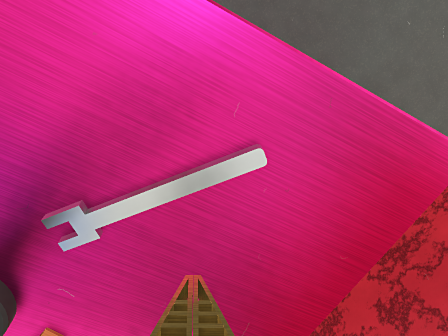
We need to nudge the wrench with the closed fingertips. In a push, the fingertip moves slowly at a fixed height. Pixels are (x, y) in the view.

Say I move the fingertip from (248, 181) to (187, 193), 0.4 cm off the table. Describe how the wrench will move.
It slides along with almost no turn.
